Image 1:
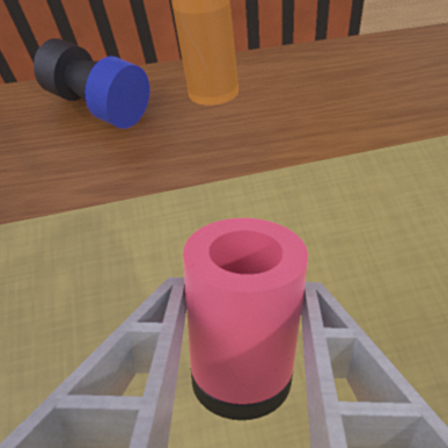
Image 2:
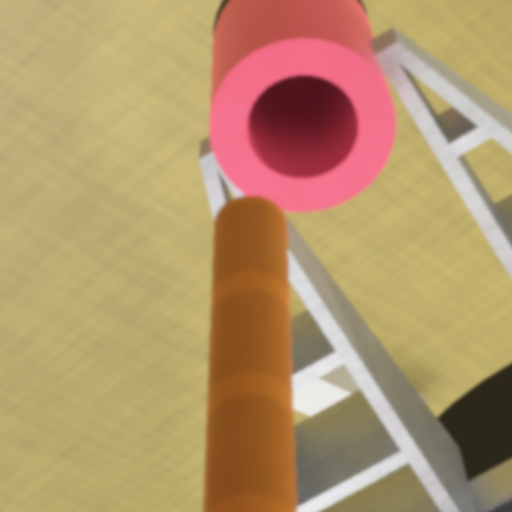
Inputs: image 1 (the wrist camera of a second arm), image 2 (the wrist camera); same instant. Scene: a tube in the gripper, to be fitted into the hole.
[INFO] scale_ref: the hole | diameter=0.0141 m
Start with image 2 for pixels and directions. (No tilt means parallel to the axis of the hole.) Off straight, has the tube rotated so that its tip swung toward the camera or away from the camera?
Toward the camera
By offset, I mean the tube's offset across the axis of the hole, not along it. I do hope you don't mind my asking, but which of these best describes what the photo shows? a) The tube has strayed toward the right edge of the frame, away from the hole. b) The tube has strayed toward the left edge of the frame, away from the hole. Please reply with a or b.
b
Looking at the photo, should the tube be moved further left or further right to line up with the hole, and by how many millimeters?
Further right, 6.9 mm
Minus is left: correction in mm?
6.9 mm
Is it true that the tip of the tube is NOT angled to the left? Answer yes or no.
yes
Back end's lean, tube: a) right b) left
b
